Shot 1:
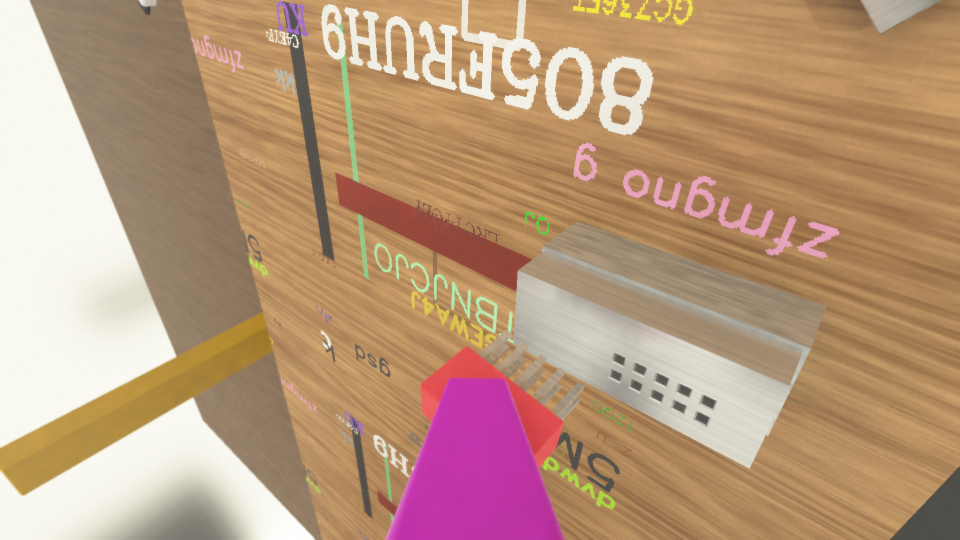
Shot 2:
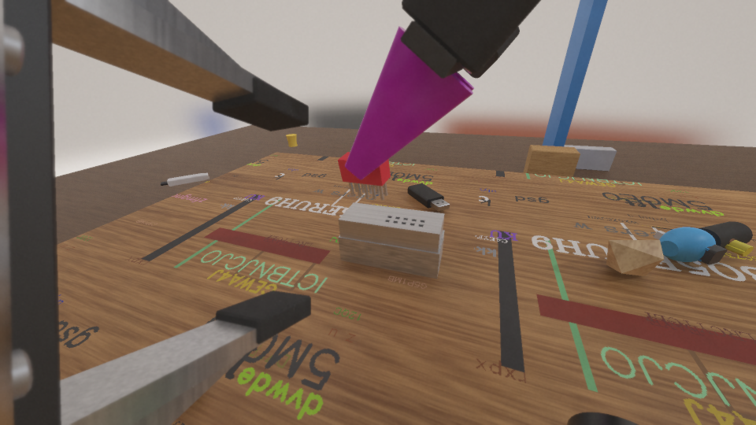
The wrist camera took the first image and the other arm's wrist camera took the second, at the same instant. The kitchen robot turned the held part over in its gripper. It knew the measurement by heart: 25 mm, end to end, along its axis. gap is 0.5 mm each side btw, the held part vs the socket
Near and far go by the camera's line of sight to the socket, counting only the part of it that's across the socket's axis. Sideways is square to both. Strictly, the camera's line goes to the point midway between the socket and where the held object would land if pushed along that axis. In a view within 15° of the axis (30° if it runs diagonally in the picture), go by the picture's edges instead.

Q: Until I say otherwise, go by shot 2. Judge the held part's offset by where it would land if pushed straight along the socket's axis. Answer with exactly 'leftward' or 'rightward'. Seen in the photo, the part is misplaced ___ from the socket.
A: leftward
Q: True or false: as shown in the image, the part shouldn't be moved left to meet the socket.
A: True
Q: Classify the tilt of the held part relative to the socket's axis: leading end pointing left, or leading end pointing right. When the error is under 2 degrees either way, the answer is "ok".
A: right
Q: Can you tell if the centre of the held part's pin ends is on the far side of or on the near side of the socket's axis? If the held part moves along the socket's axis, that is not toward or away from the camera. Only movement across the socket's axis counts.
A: far side
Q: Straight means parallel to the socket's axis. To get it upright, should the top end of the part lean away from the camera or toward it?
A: away
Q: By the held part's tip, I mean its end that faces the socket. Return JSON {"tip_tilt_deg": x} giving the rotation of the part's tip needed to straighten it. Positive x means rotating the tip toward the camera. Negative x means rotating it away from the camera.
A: {"tip_tilt_deg": 6}
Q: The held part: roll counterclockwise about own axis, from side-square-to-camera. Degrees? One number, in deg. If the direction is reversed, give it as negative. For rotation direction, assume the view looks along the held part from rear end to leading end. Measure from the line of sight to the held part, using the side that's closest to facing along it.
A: -33
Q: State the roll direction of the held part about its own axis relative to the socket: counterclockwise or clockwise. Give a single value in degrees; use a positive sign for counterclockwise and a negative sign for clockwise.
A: -9
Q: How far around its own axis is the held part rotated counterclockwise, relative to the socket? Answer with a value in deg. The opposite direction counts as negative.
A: -9
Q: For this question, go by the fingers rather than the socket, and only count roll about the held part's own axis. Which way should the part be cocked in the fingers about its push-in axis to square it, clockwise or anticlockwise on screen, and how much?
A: anticlockwise, 9°
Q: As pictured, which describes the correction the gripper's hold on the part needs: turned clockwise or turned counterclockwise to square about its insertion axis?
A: It needs to be turned counterclockwise.
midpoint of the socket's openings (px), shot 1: (658, 388)
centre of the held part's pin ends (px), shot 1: (542, 364)
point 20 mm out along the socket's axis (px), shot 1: (618, 446)
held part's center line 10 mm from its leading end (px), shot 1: (513, 392)
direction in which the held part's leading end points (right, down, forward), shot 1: [0.68, -0.50, 0.54]
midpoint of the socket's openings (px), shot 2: (404, 220)
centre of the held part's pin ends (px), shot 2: (369, 195)
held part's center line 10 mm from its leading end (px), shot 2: (366, 180)
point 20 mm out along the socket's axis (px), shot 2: (405, 190)
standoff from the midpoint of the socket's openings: 12.9 mm
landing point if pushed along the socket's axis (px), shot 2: (370, 213)
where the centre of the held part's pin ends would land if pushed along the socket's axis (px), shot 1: (570, 336)
